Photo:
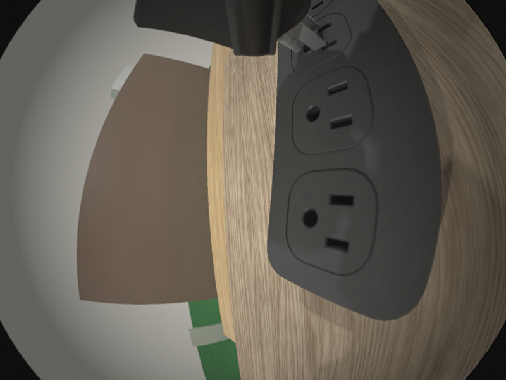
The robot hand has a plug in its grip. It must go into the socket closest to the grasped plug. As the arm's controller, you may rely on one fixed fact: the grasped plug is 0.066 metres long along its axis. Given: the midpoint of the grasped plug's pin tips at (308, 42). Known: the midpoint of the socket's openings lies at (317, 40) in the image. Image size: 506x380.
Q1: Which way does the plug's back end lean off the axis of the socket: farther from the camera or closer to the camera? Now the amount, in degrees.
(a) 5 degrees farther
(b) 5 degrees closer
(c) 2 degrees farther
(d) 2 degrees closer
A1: b

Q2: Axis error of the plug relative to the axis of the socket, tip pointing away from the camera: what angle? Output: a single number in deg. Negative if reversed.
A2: 5

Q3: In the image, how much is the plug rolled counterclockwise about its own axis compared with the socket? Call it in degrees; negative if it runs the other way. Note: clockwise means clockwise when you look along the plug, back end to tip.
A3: 1

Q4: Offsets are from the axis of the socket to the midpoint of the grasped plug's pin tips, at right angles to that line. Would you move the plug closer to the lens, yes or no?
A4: Yes

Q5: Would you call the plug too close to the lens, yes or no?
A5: No

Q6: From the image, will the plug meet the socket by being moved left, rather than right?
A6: No

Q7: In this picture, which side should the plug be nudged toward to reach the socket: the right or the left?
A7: It should be nudged toward the right.

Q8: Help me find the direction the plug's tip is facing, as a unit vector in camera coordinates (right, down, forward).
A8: [0.82, 0.00, 0.57]

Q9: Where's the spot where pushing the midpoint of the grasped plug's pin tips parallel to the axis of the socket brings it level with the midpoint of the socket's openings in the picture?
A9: (310, 44)
